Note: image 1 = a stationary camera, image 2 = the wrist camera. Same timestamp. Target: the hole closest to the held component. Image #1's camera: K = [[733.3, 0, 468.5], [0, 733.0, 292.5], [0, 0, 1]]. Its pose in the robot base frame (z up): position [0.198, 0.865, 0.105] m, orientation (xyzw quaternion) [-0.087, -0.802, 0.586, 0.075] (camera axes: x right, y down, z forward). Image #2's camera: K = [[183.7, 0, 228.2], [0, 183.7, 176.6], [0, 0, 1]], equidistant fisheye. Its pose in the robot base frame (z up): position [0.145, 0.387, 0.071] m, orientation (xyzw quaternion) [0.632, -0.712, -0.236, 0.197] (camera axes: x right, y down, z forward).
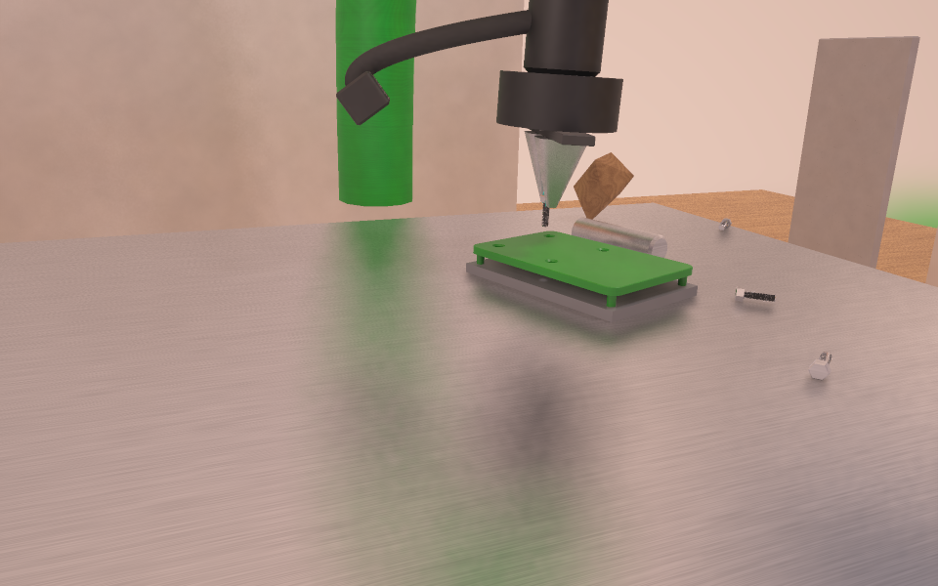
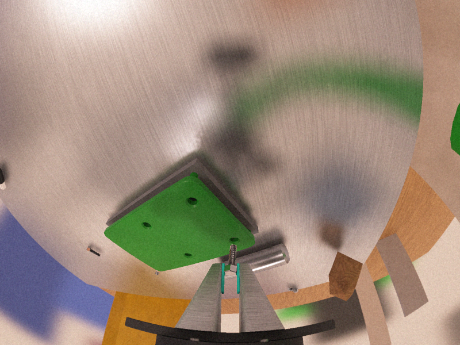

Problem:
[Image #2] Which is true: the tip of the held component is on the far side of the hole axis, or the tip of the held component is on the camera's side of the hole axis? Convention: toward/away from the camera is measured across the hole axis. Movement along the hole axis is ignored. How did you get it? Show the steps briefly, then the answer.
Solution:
Image #2: tip at (233, 246), hole at (234, 240)
Image #1: tip at (544, 225), hole at (549, 235)
Let g be the gap along the axis, d the offset away from image #2's camera, and s the offset to the right in image #2
s ≈ -0.5 mm
In image #2 it looks 3.9 mm out along the axis: 0.83 g + 0.57 d = 3.9
In image #1 it looks -3.4 mm across the axis (right is positive): 0.97 d - 0.24 s = -3.4
Solving: g = 7.2 mm, d = -3.6 mm
Answer: Camera's side

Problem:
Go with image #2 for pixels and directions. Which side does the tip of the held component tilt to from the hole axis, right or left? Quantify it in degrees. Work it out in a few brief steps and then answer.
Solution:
Tip at (233, 246)
20 mm back along its center line: (230, 271)
If it were straight, that would be at (233, 271)
The difference has a component of 2.9 px left
At about 1.56 px/mm, that's 2.9 / 1.56 = 1.9 mm
Its back end leans asin(1.9 / 20) = 5° that way, so its tip points right
Answer: 5 degrees right

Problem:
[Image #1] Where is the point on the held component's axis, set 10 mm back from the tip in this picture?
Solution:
(545, 211)

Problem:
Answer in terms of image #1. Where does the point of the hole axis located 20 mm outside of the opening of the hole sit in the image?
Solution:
(550, 207)

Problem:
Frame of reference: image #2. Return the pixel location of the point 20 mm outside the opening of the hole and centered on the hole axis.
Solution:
(234, 264)

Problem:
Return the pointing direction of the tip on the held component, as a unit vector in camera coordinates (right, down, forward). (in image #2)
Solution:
[0.11, -0.58, 0.81]

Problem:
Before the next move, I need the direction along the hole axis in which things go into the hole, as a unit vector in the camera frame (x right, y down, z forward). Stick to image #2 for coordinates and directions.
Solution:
[0.02, -0.58, 0.81]

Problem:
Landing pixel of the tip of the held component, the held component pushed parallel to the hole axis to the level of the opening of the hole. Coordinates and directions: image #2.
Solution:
(233, 237)

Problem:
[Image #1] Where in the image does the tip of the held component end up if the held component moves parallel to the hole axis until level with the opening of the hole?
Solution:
(544, 236)
